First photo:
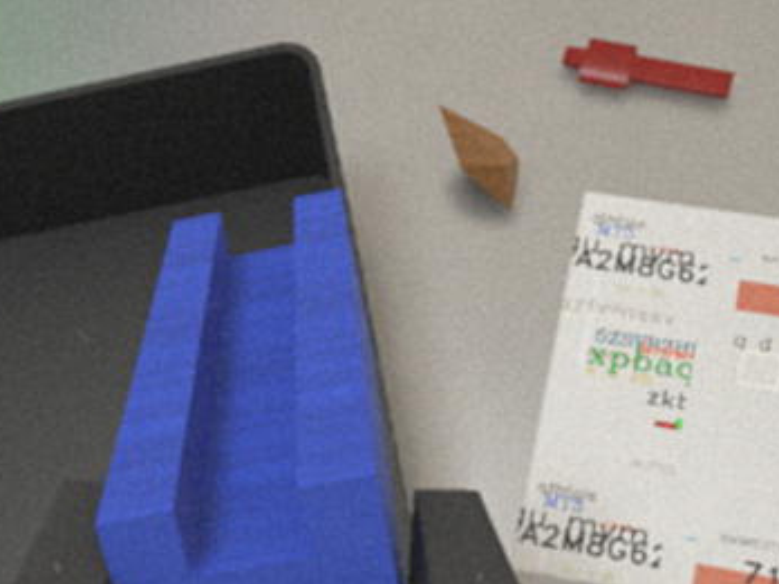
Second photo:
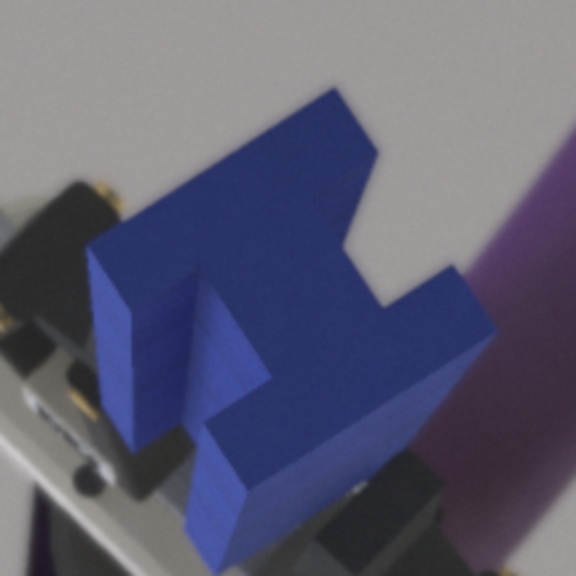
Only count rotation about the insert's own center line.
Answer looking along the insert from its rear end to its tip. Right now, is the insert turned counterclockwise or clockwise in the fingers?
Counterclockwise
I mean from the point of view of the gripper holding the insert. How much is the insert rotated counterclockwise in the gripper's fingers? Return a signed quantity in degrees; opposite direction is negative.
13
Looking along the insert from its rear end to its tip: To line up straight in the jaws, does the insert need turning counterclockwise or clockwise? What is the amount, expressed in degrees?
13° clockwise
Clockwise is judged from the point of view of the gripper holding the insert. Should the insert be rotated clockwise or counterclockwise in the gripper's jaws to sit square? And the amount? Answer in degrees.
13° clockwise
